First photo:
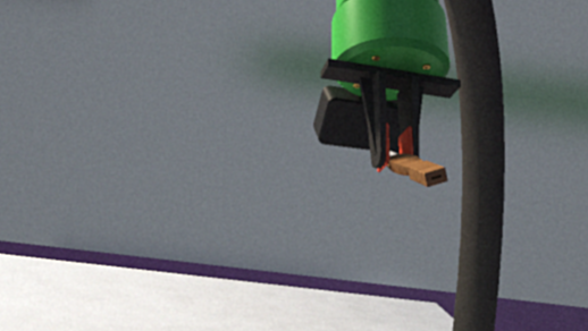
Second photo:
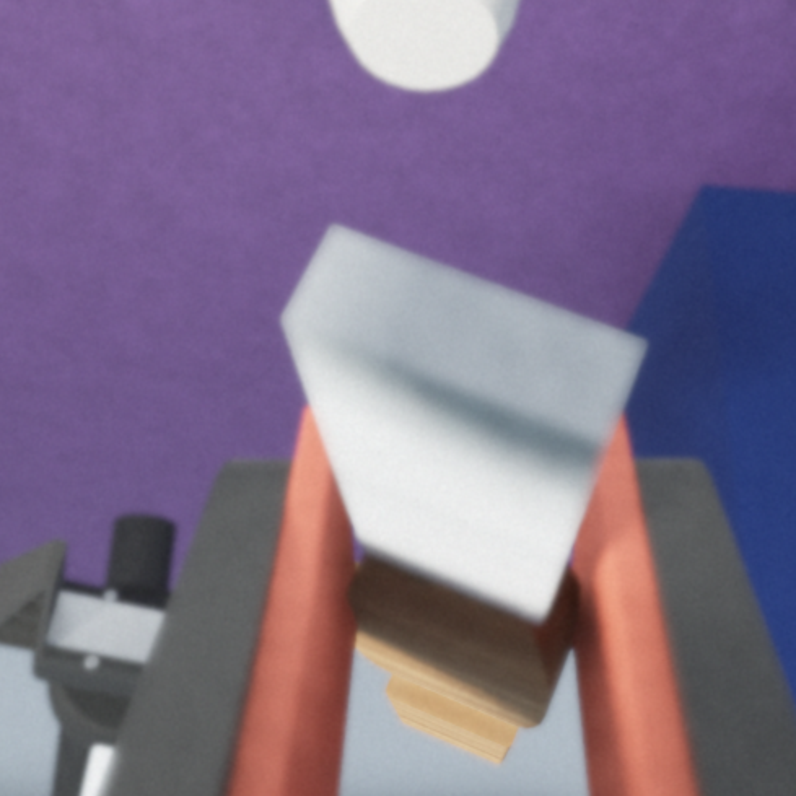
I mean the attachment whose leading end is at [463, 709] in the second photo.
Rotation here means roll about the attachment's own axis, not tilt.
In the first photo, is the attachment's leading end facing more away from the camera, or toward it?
toward

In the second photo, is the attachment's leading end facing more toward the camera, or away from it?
away

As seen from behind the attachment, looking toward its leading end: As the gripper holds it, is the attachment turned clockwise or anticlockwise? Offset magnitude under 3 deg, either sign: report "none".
clockwise
